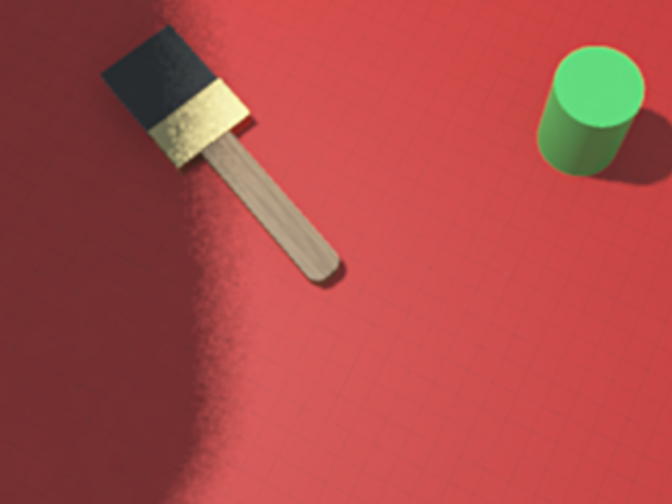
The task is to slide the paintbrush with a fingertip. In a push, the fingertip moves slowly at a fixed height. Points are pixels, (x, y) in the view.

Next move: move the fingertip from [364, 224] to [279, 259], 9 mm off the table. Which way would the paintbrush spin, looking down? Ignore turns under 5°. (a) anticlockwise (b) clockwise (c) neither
b
